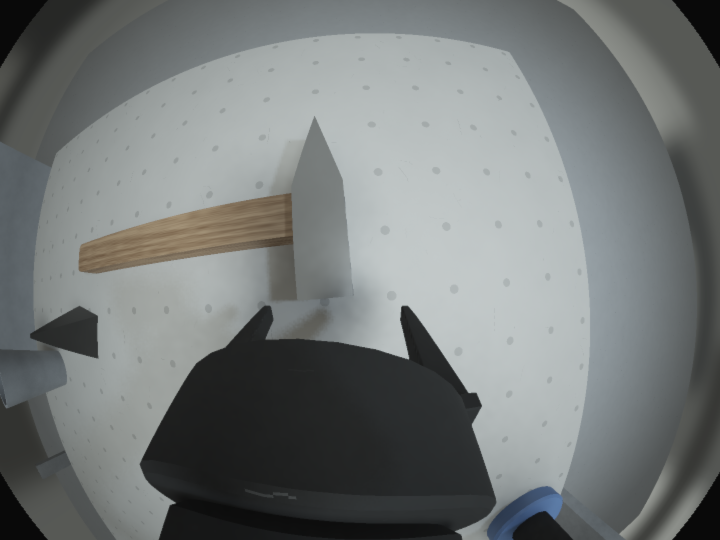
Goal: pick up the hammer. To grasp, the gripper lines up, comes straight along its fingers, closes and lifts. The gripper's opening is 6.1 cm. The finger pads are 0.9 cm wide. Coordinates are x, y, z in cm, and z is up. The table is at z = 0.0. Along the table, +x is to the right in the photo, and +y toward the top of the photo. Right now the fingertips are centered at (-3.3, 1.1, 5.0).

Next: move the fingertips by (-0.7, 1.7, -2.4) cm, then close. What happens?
It swings in the fingers, since they grip too far from its center of mass.
